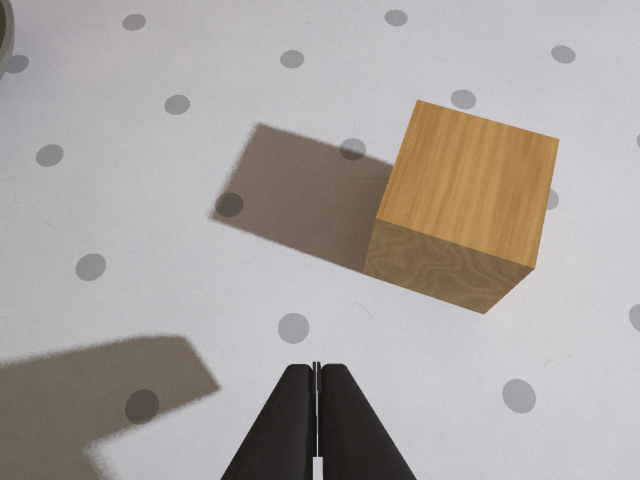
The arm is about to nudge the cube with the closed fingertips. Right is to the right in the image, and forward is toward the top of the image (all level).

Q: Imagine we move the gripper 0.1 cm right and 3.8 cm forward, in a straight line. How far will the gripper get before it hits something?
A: All the way

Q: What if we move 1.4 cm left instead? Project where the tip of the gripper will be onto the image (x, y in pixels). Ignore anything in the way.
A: [263, 391]

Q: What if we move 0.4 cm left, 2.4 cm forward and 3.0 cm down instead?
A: [305, 329]
